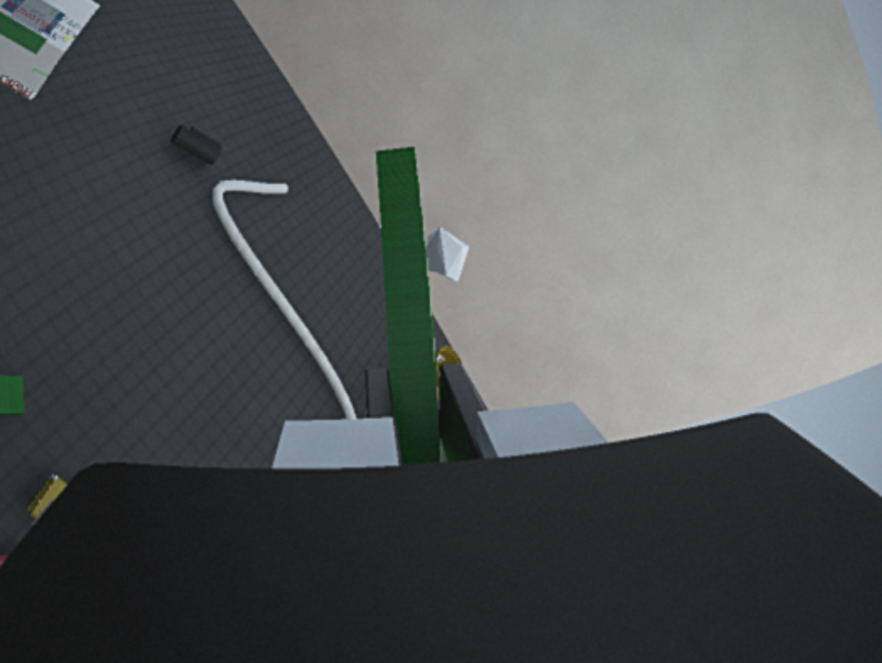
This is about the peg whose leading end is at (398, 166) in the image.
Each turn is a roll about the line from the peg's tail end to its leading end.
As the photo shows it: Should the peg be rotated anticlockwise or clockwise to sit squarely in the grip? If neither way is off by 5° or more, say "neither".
Clockwise
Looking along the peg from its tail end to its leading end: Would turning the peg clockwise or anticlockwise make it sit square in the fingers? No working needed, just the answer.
Clockwise
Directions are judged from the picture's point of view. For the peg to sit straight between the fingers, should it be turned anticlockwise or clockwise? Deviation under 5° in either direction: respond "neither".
Clockwise
